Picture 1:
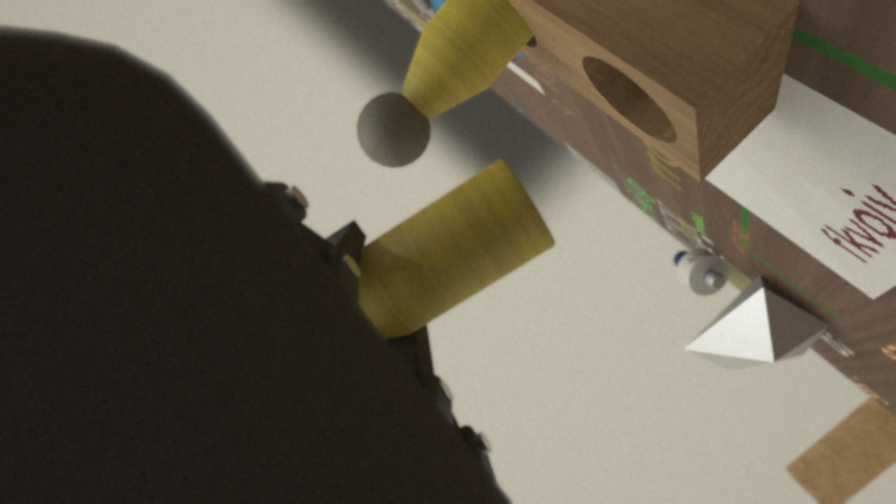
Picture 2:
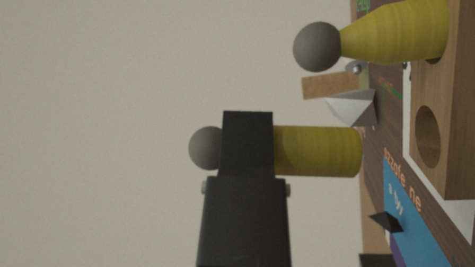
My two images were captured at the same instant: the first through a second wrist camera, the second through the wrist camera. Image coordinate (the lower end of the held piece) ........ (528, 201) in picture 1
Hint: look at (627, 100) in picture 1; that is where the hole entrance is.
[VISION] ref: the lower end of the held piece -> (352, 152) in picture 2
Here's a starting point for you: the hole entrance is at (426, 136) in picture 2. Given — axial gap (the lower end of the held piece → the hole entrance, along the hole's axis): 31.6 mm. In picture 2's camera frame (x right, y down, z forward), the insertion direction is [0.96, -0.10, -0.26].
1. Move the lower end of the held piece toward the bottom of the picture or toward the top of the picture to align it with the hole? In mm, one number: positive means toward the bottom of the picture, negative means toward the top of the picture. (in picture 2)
-4.3
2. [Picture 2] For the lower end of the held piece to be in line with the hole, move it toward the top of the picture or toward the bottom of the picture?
up
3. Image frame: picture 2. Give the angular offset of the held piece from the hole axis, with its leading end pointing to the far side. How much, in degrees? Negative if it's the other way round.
+14
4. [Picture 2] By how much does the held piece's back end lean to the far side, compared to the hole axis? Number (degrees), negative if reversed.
-14
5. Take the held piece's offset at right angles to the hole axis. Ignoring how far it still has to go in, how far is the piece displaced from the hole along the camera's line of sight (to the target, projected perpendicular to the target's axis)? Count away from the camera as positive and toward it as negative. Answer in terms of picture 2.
-4.3 mm
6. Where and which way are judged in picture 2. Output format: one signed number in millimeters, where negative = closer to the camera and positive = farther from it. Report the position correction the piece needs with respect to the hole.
4.3
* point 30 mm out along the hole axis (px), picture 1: (535, 198)
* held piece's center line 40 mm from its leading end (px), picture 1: (381, 293)
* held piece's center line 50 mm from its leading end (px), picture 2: (242, 149)
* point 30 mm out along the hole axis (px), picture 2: (353, 143)
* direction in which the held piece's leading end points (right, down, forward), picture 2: [1.00, 0.03, -0.04]
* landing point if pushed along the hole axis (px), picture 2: (431, 146)
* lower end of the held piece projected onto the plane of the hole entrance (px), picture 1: (630, 93)
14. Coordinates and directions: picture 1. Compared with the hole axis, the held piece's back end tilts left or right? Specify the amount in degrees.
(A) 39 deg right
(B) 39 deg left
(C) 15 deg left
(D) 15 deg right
C
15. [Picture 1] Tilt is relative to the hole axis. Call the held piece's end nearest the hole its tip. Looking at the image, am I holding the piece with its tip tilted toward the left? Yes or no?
No
